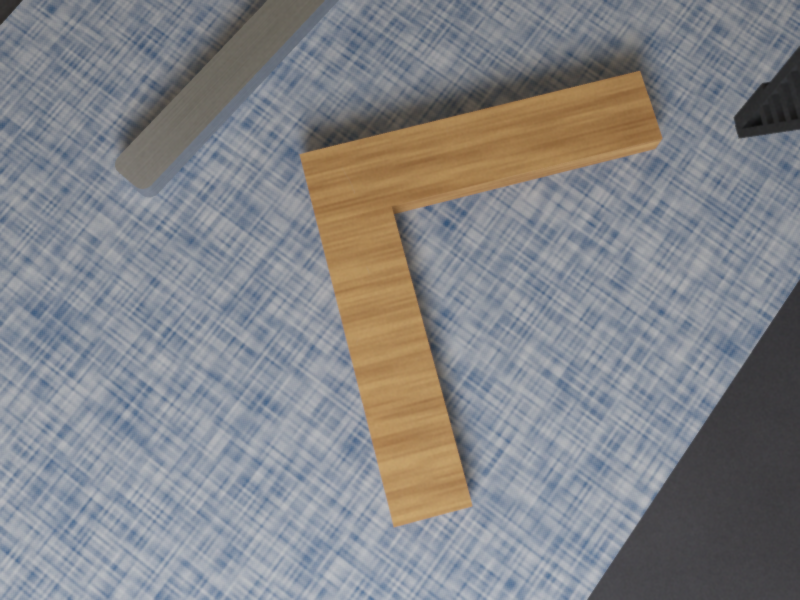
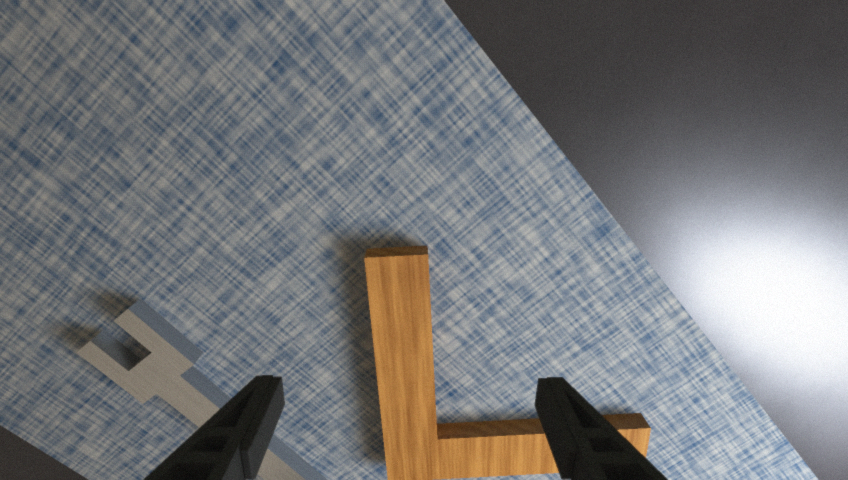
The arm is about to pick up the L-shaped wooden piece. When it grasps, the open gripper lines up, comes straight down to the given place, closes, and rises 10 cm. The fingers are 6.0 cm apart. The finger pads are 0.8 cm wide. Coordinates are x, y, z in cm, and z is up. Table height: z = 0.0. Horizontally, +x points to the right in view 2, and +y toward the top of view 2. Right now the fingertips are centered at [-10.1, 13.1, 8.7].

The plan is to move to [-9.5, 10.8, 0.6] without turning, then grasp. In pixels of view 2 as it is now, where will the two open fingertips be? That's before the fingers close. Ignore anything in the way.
[357, 305] and [496, 307]

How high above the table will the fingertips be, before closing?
0.6 cm

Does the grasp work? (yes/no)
yes

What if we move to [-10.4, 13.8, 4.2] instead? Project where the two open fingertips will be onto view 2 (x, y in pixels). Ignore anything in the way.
[309, 281] and [492, 283]

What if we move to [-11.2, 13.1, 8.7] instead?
[239, 388] and [490, 389]

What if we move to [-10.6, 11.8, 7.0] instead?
[287, 385] and [497, 386]
